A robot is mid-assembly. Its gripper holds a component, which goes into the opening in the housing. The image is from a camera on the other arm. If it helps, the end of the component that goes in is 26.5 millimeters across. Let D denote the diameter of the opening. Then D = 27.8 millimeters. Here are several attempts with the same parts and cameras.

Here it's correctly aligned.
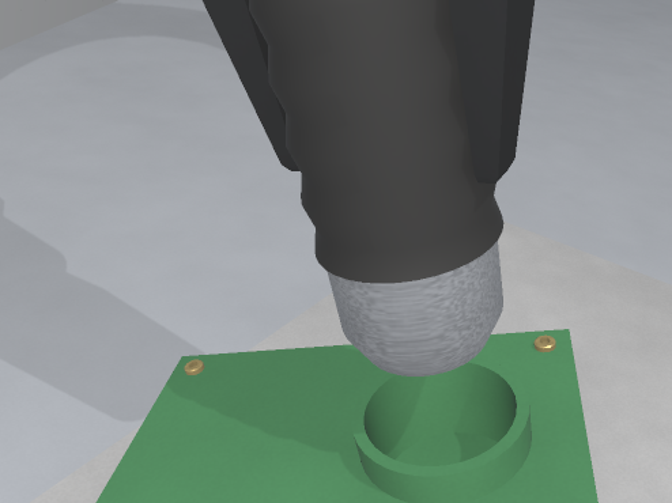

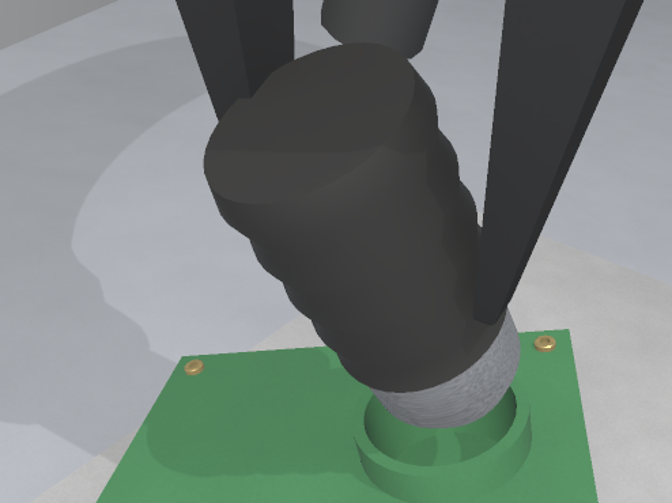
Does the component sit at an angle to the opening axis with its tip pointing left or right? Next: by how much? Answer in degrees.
12° right
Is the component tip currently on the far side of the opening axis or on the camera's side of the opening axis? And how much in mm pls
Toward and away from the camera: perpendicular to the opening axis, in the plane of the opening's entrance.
1.8 mm to the far side
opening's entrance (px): x=439, y=408

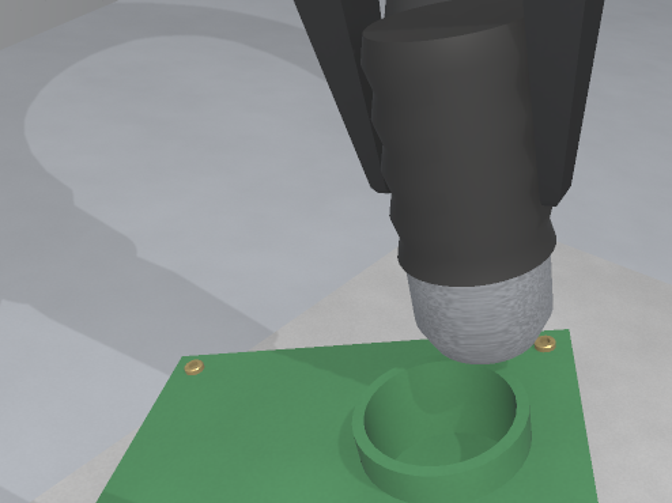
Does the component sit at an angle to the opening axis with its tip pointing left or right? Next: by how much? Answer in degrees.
0°
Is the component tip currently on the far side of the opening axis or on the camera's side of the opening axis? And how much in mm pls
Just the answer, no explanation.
17.0 mm to the far side
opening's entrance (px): x=439, y=408

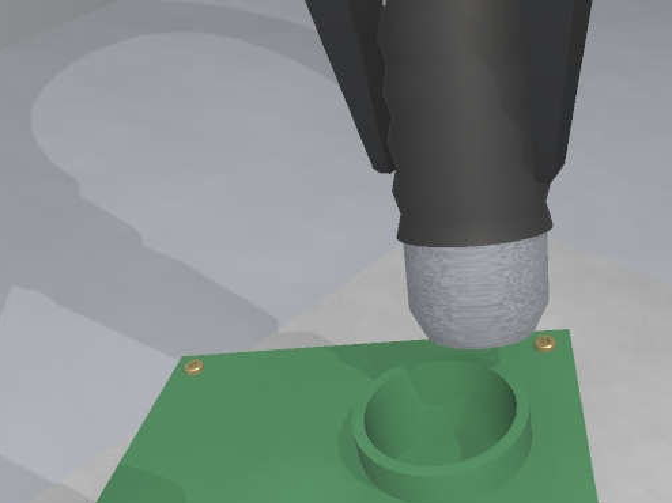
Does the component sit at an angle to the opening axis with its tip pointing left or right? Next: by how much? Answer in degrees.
4° left
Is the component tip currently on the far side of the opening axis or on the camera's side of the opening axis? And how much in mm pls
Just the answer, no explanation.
15.1 mm to the far side
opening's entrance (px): x=439, y=408
